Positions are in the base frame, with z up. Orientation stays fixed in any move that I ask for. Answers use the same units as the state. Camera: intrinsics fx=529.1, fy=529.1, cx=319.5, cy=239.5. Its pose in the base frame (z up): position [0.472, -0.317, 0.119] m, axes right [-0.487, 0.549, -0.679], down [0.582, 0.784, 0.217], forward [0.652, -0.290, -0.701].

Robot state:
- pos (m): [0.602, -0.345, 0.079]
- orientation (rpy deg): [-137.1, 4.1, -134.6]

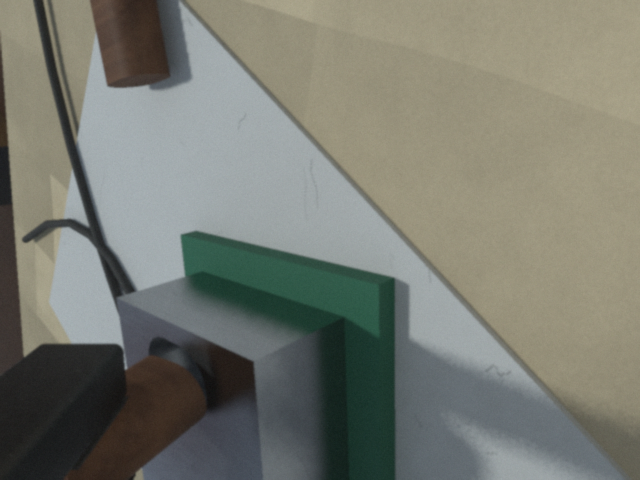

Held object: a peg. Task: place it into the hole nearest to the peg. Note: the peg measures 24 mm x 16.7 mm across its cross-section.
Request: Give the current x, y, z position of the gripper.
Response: [0.602, -0.345, 0.079]

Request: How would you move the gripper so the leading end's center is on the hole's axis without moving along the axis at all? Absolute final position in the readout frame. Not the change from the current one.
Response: [0.605, -0.348, 0.079]

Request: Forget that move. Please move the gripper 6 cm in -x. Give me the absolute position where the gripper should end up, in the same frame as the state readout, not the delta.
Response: [0.542, -0.345, 0.079]

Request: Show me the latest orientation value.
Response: [-137.1, 4.1, -134.6]
